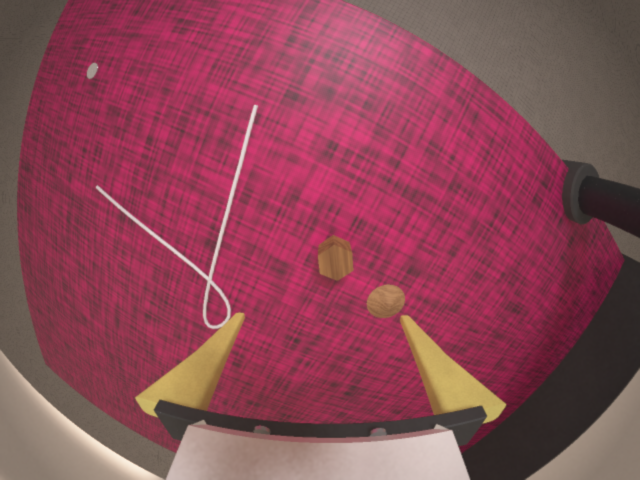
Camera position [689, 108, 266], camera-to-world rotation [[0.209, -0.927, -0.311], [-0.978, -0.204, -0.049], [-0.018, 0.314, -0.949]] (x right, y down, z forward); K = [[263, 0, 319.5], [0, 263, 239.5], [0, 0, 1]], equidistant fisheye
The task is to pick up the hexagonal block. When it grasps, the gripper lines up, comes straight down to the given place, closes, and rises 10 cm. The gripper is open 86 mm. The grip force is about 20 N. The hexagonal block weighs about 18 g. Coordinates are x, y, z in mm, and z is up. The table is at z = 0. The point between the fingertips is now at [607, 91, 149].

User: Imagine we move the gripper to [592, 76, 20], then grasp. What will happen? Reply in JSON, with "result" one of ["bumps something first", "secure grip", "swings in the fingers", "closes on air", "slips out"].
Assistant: {"result": "secure grip"}
